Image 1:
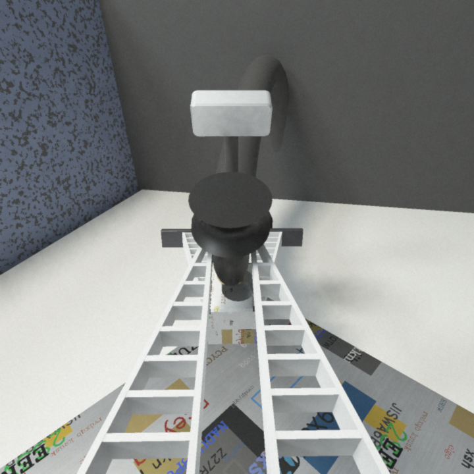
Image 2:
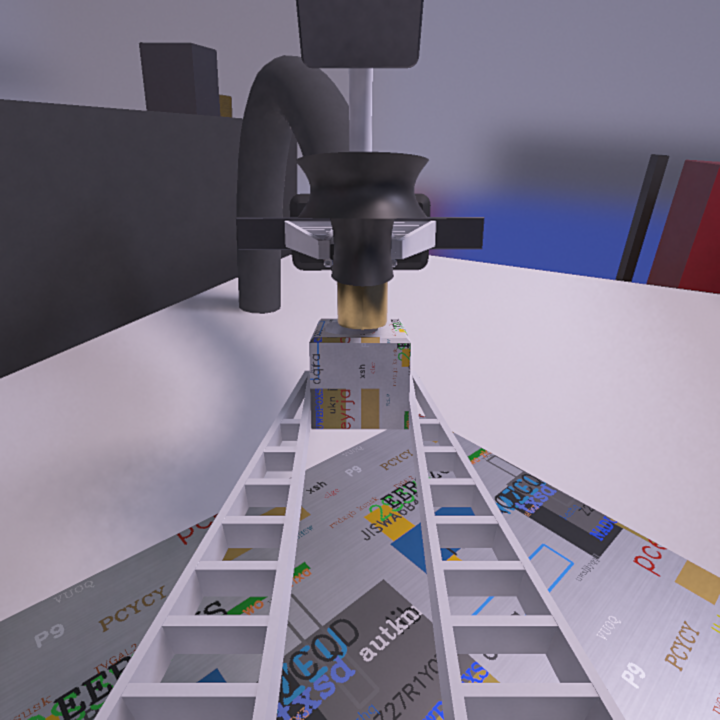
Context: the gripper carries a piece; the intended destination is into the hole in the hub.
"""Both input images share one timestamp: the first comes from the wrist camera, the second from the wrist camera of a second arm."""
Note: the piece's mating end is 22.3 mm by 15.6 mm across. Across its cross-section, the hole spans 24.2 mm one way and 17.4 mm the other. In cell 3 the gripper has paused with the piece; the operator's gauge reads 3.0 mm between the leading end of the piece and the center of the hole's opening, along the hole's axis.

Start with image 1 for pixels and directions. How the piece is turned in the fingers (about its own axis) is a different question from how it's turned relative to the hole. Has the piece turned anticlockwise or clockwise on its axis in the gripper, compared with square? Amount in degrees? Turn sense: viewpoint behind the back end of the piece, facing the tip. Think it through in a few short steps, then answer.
Across its tip, its midline runs from (217, 272) to (244, 272)
Square in the fingers, that would run from (217, 272) to (244, 272)
So it's rolled about 0°
So: 0°

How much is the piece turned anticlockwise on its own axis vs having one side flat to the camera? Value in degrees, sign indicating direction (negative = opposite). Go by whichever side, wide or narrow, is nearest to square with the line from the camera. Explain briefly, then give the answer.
Across its tip, its midline runs from (217, 272) to (244, 272)
Square to the camera, that would run from (217, 272) to (244, 271)
So it's rolled about 0°
So: 0

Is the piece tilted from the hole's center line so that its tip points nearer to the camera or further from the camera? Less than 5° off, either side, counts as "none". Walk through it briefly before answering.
If it were straight, the piece would be seen about 45° from end-on
It's seen about 47° from end-on
Its back end leans 47 - 45 = 2° further from the camera, so its tip points nearer to the camera
So: none

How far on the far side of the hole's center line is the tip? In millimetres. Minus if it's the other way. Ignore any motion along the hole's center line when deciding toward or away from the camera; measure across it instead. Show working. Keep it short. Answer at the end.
Image 1: tip at (231, 272), hole at (237, 283)
Image 2: tip at (362, 321), hole at (351, 327)
Let g be the gap along the axis, d the offset away from image 1's camera, and s the offset to the right in image 1
s ≈ -3.6 mm
In image 1 it looks 6.4 mm out along the axis: 0.69 g + 0.73 d + 0.01 s = 6.4
In image 2 it looks 1.8 mm out along the axis: 0.98 g - 0.19 d = 1.8
Solving: g = 3.0 mm, d = 6.0 mm
So: 6.0

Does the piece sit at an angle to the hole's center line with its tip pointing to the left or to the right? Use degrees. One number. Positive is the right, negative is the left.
0

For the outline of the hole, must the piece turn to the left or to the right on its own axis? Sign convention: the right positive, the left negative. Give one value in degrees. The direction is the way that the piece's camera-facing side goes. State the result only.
0

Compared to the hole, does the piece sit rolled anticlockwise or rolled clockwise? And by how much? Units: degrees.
0°
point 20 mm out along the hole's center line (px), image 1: (238, 256)
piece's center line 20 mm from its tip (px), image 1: (230, 243)
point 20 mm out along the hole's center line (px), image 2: (351, 265)
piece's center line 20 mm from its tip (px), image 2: (362, 257)
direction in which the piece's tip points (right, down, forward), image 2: [0.00, 0.96, 0.29]
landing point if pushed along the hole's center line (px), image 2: (362, 330)
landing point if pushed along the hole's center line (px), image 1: (231, 276)
